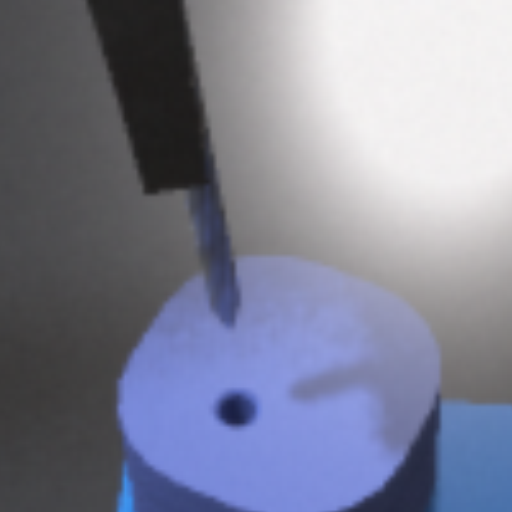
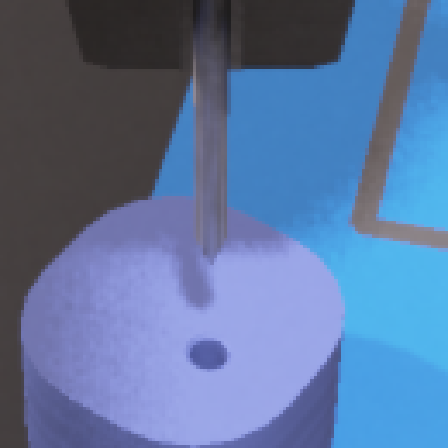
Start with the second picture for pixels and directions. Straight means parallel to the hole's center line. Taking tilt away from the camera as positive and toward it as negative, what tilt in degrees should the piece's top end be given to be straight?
+4.0°
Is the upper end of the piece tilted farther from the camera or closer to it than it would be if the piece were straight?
closer
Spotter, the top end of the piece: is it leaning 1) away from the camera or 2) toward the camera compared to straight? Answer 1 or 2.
2
